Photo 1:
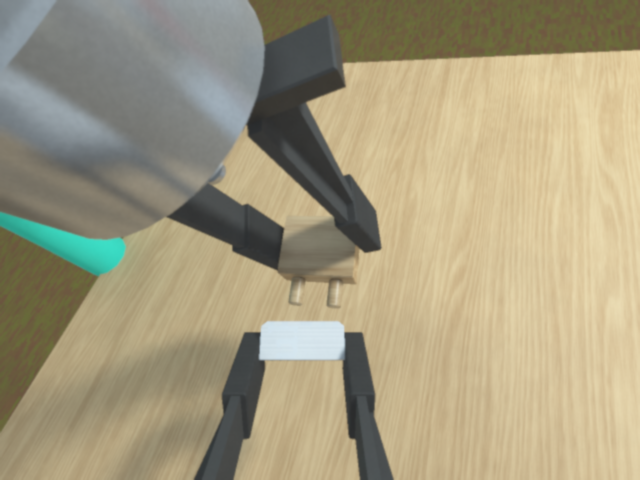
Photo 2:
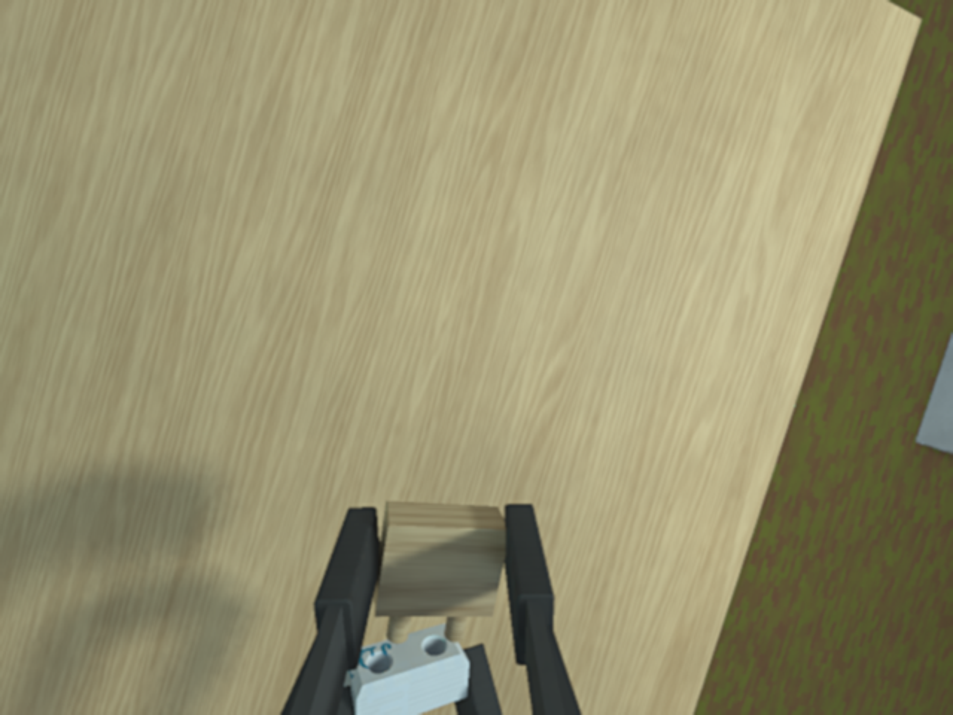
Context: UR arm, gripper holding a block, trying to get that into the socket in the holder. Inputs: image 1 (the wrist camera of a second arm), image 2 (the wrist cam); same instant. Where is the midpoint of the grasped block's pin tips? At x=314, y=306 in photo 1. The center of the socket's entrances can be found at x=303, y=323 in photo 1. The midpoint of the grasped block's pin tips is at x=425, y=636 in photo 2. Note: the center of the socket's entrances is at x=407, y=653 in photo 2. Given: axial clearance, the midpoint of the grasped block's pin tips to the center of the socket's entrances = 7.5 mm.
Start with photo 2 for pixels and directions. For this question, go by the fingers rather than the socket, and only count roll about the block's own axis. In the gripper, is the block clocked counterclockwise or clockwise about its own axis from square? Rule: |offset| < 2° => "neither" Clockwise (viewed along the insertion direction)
Counterclockwise

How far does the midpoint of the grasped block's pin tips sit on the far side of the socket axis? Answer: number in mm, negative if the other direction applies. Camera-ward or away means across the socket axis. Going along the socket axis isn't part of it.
-1

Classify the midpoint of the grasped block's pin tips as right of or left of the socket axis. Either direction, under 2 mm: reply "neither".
Right

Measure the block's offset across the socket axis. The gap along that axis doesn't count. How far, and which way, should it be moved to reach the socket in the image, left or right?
5 mm left

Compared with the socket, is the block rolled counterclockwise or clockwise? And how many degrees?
Clockwise, 13.0°

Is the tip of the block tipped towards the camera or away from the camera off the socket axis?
Towards

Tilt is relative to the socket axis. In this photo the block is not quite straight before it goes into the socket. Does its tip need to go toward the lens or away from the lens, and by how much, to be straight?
Away from the lens, 2.2°

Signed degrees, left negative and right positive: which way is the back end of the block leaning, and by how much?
+6.2°

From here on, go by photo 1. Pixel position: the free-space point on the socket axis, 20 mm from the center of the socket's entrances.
x=304, y=280

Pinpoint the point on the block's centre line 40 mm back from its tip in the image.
x=323, y=226

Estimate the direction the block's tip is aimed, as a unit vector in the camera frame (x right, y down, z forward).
[-0.11, 0.93, -0.34]

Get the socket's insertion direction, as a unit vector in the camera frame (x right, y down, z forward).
[0.00, 0.94, -0.35]

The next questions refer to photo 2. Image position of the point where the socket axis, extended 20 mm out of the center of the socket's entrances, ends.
x=409, y=601

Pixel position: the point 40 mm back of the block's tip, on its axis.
x=446, y=523

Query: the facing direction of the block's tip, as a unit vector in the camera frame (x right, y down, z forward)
[-0.17, 0.96, 0.22]

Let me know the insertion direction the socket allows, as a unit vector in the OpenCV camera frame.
[-0.07, 0.96, 0.26]

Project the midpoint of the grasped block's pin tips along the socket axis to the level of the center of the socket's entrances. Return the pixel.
x=424, y=655

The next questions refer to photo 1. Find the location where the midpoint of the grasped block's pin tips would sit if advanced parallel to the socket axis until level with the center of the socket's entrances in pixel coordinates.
x=314, y=322

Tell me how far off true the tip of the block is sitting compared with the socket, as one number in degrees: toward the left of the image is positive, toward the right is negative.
6.5°
